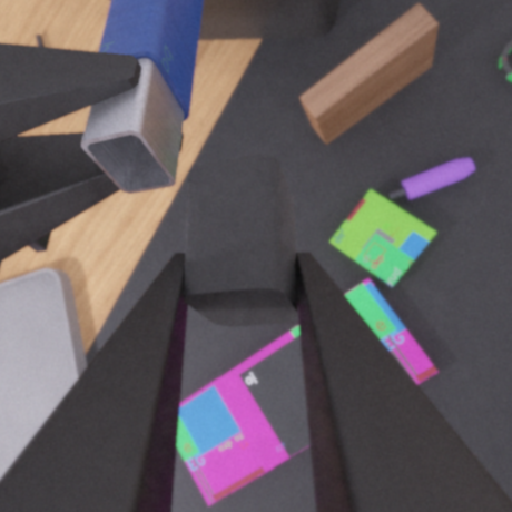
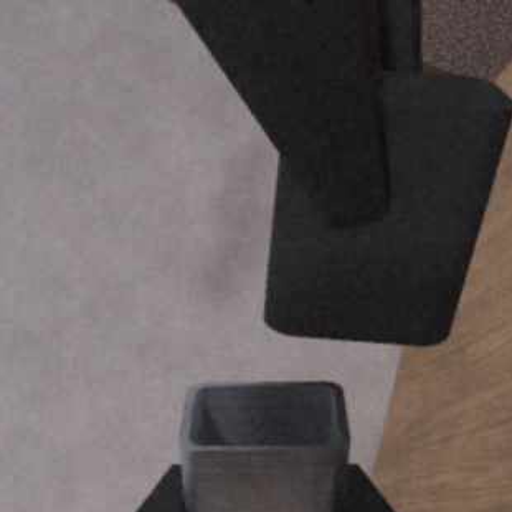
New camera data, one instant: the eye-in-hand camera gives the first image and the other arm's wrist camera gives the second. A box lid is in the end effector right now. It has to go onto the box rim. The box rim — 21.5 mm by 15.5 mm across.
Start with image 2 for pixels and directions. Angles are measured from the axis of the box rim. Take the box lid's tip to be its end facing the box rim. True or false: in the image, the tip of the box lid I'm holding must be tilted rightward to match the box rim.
True
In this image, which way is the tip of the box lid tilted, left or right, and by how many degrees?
Left, 5.2 degrees
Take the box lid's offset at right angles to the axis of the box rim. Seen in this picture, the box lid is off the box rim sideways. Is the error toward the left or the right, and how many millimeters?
Toward the right, 11.6 mm
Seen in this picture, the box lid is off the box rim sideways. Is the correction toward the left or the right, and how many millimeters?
Toward the left, 11.6 mm
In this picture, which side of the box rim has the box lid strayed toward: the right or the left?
It has strayed toward the right.
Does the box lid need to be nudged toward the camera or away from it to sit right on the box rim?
Toward it
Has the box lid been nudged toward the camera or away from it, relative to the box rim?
Away from it
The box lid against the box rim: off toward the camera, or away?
away
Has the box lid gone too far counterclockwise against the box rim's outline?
No
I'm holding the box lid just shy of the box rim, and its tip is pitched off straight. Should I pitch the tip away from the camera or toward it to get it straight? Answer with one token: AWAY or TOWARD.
AWAY
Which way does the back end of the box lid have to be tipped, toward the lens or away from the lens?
Toward the lens
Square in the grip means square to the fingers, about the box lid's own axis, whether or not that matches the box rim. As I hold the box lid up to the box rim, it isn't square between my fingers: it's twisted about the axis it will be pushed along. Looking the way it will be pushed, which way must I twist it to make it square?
Clockwise
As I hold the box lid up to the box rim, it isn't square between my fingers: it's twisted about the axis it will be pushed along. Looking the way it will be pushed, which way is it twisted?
Counterclockwise
